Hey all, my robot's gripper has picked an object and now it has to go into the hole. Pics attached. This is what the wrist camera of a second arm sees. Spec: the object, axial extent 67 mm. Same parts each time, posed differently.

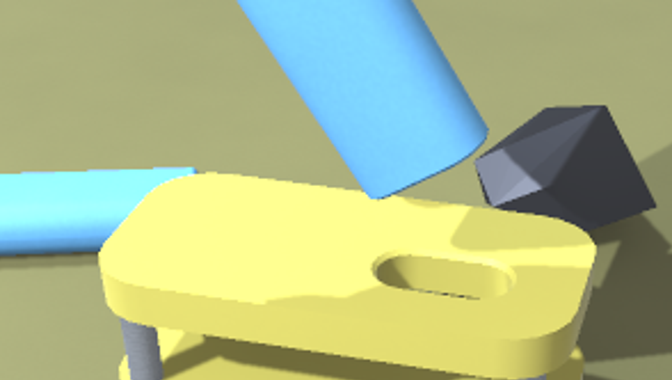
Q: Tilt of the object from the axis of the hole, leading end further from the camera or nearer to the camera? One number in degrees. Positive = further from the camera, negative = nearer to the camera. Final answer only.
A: -6
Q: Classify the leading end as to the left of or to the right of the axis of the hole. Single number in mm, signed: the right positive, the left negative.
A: -2.1
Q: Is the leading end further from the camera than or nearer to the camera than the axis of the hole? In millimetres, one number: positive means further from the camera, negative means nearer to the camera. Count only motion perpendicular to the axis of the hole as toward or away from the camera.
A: -1.6
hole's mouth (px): [443, 272]

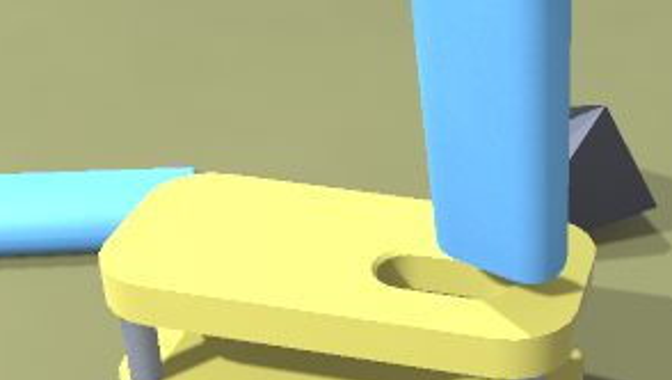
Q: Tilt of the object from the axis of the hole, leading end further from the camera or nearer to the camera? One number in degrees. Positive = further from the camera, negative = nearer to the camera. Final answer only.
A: 18
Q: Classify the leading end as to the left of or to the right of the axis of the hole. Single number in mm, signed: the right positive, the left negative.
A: 8.0
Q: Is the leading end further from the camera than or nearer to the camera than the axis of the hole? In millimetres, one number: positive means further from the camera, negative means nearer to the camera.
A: -1.0
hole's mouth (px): [443, 272]

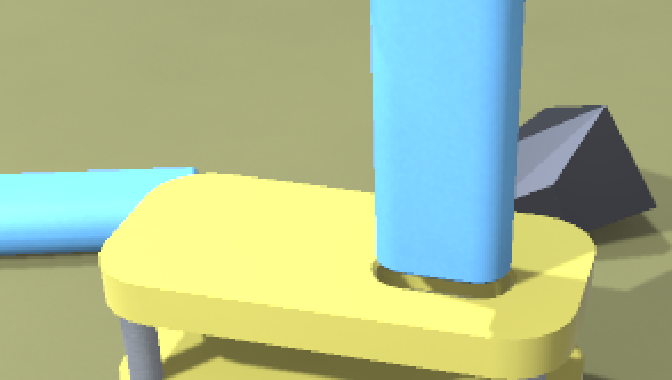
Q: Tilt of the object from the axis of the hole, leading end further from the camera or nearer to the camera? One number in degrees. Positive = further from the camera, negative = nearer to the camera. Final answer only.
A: 0
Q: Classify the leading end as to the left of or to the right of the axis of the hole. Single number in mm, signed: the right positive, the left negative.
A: 0.0
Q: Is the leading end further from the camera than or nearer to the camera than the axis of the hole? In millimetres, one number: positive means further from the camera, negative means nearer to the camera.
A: 0.0
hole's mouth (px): [443, 272]

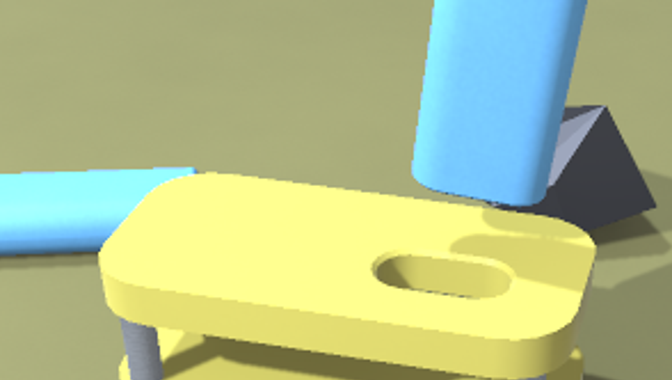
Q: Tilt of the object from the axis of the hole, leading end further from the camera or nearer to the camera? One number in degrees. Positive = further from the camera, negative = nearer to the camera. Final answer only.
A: 2
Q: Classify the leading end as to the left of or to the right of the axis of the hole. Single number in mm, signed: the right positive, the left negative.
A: 4.7
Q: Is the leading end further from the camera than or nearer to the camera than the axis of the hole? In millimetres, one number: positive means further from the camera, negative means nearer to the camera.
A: 8.4
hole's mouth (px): [443, 272]

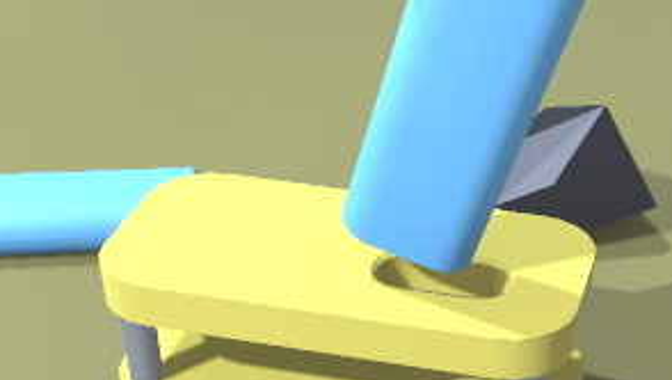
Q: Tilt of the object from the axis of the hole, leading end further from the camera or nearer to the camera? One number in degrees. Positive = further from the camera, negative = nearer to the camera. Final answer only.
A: 15
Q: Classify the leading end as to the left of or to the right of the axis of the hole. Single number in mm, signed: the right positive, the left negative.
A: -5.2
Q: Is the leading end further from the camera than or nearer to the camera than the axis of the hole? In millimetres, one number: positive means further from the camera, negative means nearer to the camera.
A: 1.4
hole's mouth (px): [443, 272]

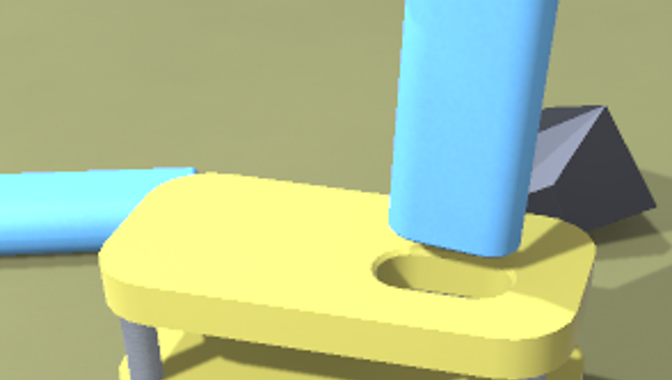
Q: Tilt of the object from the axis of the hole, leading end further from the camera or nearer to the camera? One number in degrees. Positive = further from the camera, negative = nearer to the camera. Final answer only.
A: 1
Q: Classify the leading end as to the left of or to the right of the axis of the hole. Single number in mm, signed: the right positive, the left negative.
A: 1.4
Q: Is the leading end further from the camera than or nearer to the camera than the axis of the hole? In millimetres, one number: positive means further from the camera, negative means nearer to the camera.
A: 4.7
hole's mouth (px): [443, 272]

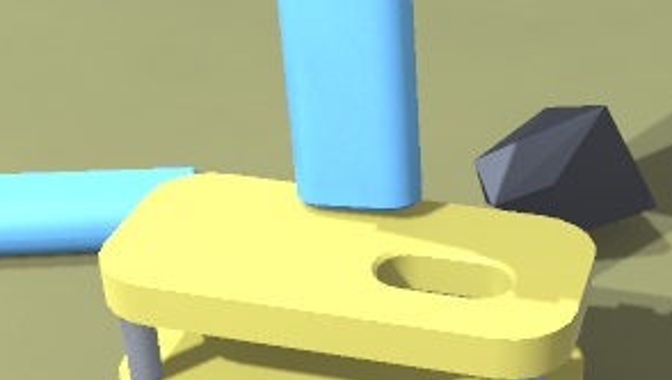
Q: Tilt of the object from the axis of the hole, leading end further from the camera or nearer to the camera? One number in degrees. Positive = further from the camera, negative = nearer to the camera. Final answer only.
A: -8
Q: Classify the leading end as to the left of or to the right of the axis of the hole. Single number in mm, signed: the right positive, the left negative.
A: -12.1
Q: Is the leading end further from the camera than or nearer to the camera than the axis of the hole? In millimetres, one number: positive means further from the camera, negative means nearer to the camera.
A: 19.8
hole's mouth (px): [443, 272]

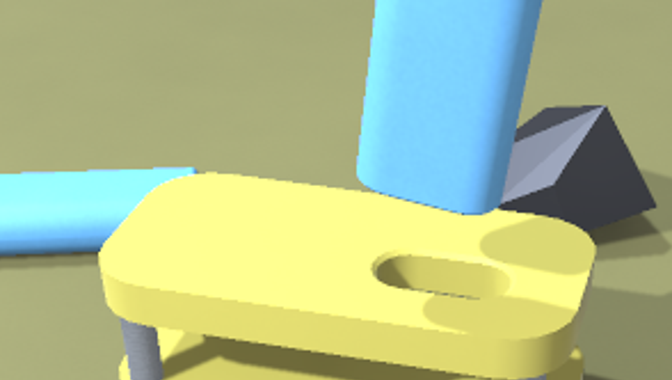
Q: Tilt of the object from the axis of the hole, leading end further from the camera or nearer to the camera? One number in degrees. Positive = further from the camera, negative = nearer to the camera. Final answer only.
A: 3
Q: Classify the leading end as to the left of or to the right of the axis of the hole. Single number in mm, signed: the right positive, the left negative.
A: -2.1
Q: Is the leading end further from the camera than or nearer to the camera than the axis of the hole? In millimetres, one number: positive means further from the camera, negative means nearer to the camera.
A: -6.5
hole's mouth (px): [443, 272]
